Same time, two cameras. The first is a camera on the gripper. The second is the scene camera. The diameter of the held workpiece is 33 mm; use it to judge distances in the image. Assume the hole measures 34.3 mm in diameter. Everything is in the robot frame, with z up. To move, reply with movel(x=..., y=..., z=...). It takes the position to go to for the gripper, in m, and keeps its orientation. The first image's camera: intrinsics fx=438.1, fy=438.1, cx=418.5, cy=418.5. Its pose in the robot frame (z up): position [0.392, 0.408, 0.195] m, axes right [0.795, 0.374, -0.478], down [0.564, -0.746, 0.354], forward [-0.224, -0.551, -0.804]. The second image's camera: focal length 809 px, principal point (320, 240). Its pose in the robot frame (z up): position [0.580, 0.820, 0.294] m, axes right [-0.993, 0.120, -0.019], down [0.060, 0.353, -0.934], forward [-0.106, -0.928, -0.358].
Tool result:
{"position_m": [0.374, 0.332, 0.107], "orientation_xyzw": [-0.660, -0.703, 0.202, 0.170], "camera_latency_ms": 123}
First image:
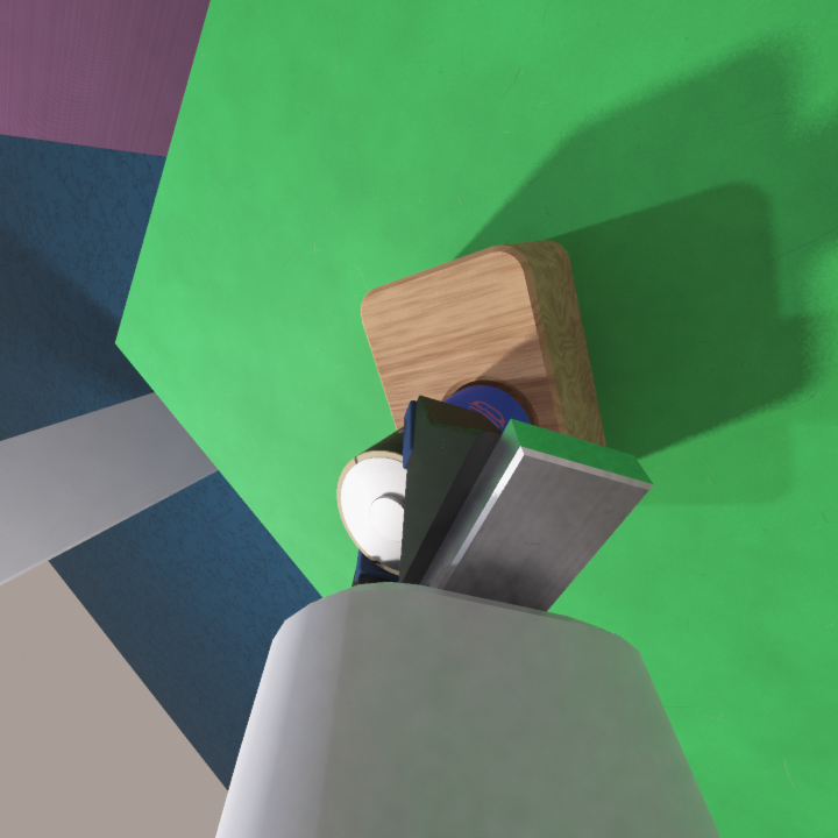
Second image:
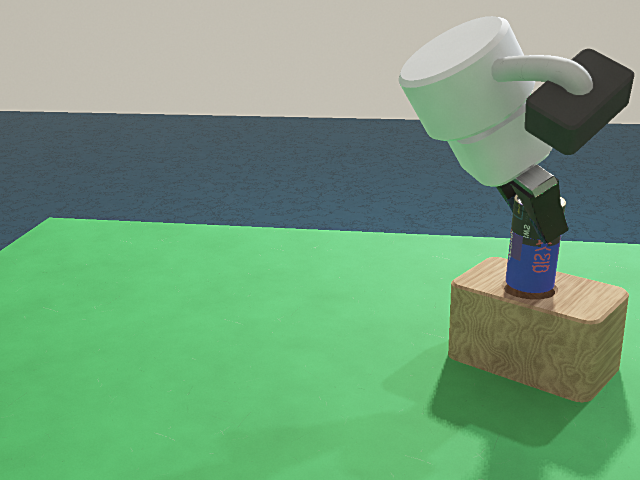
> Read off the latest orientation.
[-0.660, -0.703, 0.202, 0.170]
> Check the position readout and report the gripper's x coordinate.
0.374
